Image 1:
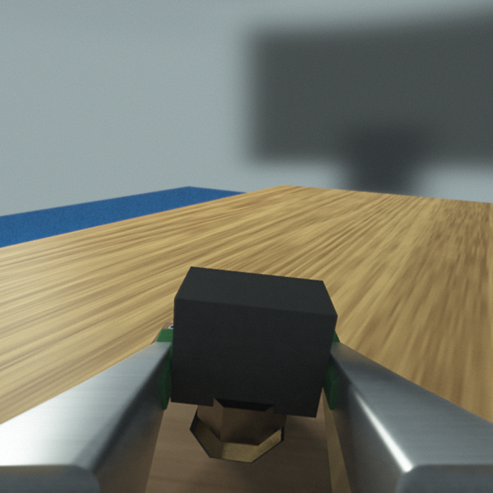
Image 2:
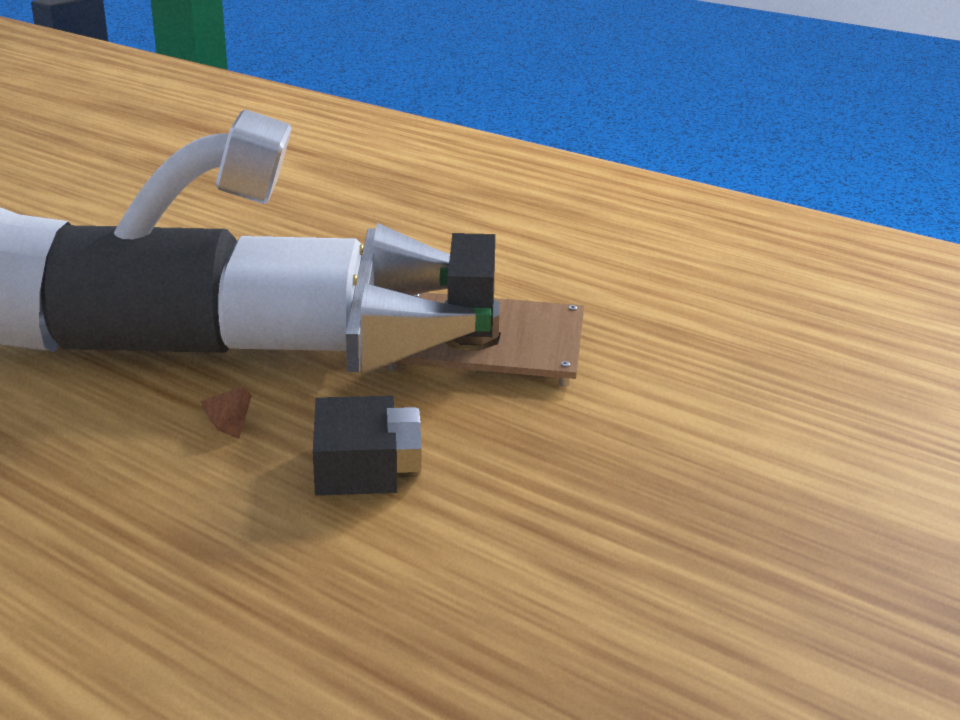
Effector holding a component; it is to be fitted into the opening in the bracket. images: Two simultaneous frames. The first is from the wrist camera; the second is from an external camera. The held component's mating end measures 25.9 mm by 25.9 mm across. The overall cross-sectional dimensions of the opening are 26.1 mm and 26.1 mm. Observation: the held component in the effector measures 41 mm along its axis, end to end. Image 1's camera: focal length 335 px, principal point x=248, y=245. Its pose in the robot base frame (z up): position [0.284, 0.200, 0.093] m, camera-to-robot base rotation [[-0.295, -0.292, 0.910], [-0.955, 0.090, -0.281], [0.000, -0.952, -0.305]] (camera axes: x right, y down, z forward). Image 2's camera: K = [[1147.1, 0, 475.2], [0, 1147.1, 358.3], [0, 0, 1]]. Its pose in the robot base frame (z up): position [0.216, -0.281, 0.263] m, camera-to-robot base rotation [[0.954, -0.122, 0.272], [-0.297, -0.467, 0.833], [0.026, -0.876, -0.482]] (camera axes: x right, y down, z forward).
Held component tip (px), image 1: x=241, y=409
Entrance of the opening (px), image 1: x=238, y=419
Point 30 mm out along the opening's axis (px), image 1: x=238, y=334
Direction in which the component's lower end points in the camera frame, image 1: [-0.10, 0.94, 0.32]
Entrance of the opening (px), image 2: x=470, y=336
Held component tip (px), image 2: x=471, y=330
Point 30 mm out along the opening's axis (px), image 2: x=471, y=278
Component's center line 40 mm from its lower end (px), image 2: x=472, y=256
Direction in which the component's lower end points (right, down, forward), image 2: [-0.01, 0.82, 0.57]
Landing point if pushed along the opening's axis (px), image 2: x=471, y=336
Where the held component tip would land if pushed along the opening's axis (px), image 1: x=241, y=417
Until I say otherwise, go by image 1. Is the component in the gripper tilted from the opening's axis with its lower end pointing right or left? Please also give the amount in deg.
Left, 6 degrees
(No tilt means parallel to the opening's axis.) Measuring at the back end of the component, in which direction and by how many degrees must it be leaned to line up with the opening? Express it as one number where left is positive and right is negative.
+6°
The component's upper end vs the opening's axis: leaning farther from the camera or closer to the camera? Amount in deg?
Closer, 1 degree
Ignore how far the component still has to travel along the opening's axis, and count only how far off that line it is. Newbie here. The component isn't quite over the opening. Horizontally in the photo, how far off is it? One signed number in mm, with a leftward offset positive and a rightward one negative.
-1 mm
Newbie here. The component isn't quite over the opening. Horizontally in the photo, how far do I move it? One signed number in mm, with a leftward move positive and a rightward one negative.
+1 mm
